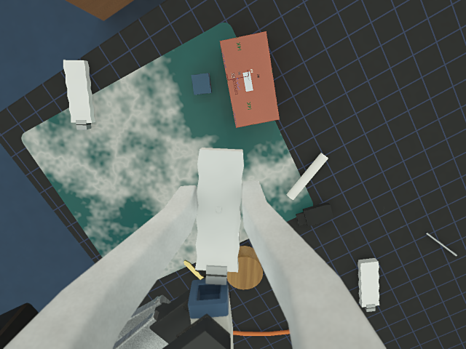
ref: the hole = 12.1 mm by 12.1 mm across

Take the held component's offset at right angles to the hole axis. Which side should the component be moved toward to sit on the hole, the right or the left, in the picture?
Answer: left
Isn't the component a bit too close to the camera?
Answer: No
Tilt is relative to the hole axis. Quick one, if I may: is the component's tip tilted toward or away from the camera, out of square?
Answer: Toward
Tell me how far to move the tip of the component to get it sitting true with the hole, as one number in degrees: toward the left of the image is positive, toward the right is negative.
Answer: -9°
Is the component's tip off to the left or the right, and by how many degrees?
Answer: The left, 9°
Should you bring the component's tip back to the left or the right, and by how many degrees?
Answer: The right, 9°
